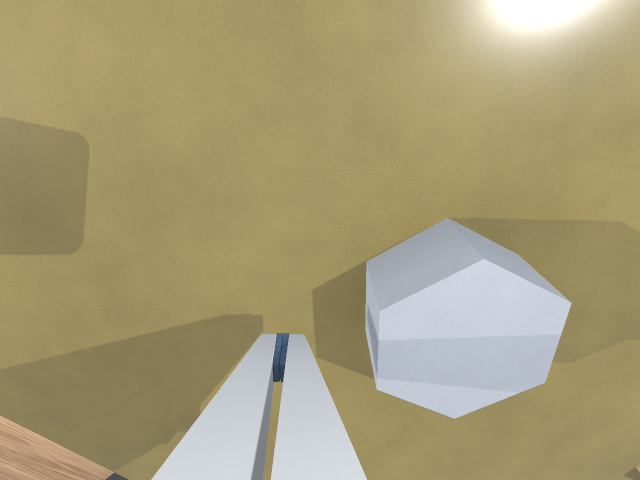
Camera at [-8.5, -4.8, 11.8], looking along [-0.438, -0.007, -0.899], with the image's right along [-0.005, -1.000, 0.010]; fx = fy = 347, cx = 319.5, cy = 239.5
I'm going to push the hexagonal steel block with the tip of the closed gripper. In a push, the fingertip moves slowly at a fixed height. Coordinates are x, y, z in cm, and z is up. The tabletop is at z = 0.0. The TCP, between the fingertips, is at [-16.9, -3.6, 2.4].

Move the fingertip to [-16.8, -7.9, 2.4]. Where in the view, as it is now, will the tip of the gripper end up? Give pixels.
[406, 336]

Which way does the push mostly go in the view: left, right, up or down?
right

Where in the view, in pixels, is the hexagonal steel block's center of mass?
[451, 318]

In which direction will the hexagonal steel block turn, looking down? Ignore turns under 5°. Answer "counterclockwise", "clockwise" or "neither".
neither

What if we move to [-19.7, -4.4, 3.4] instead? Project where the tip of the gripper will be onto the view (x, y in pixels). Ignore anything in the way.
[306, 419]
